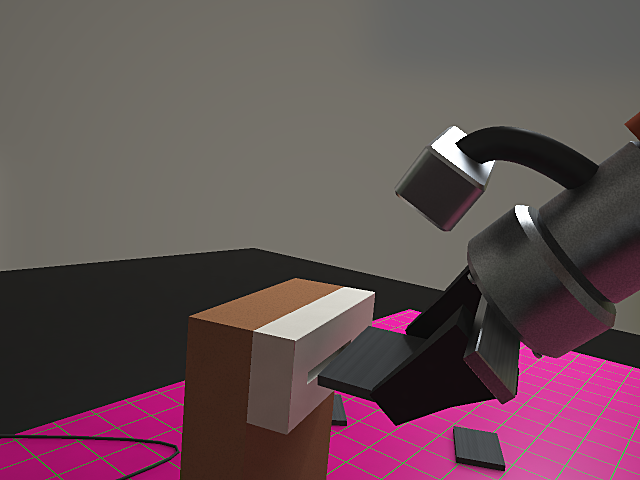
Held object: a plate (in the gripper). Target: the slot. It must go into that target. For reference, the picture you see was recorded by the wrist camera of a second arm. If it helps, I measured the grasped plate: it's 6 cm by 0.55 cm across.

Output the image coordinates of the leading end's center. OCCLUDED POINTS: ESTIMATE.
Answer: [344, 352]
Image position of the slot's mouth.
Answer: [331, 359]
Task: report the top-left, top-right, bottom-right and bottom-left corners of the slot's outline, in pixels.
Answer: [308, 372], [351, 339], [350, 349], [306, 384]
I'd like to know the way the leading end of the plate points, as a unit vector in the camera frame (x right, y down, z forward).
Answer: [-0.88, -0.14, 0.45]
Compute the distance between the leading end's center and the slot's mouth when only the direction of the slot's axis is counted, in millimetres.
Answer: 8.6 mm
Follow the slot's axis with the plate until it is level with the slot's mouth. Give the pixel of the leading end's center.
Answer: [329, 349]
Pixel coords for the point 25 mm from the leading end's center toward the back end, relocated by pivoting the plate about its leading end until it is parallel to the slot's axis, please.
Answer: [391, 363]
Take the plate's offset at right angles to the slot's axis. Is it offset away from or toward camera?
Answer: Toward
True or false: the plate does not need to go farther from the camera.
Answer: False
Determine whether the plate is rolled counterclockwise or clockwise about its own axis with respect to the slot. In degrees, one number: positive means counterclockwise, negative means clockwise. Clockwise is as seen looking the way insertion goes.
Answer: +10
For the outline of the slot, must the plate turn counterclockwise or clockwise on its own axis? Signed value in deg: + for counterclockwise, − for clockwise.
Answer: -10
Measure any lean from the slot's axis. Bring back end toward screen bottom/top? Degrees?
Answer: Toward screen top, 2°
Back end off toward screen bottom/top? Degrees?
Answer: Toward screen bottom, 2°
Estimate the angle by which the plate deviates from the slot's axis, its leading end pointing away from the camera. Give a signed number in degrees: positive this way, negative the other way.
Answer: +4
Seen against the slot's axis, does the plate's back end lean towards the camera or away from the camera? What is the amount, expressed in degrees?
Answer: towards, 4 degrees
